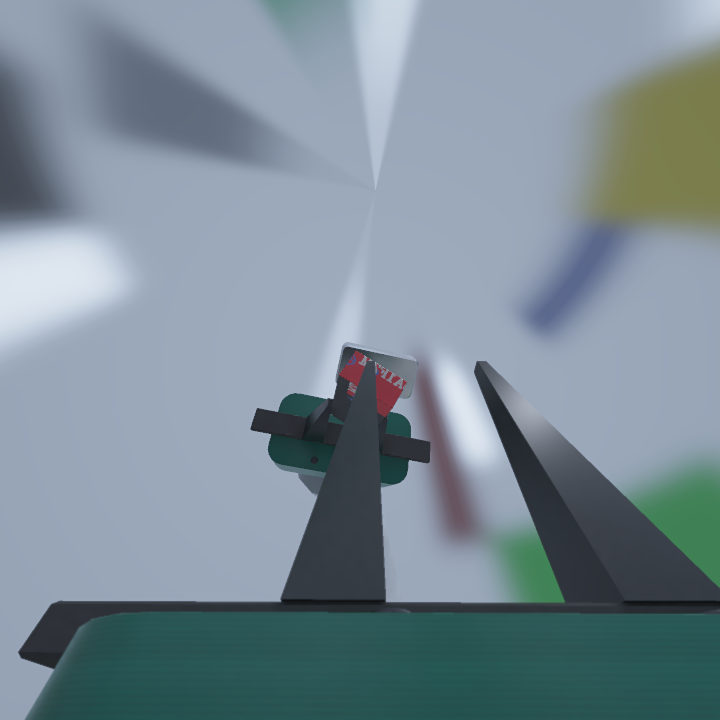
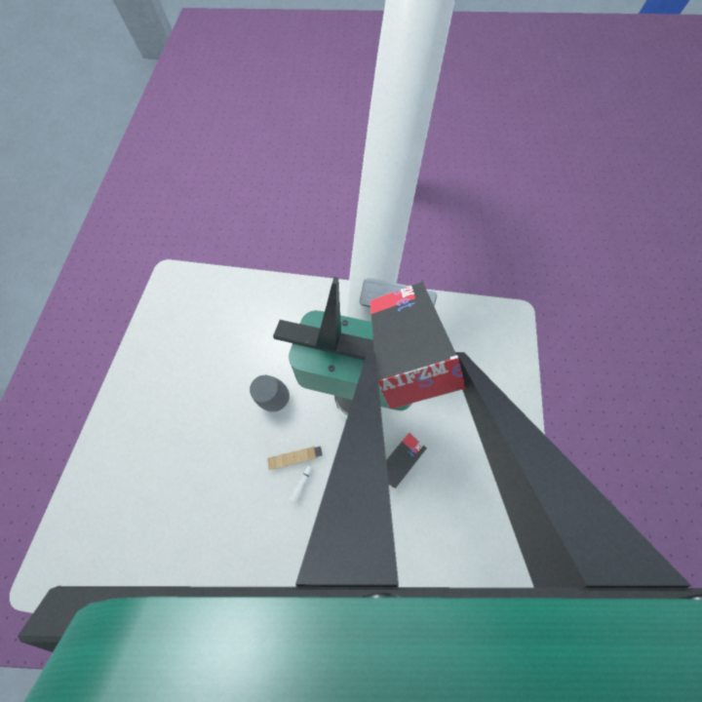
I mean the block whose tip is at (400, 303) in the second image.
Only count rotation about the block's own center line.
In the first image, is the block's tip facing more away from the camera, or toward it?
toward
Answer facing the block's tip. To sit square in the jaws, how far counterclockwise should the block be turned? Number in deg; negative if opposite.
22
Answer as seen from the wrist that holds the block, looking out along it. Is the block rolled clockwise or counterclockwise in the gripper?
counterclockwise
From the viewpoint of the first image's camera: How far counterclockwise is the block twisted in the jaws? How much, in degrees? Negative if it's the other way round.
-22
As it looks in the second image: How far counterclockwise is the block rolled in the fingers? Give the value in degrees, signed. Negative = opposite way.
22
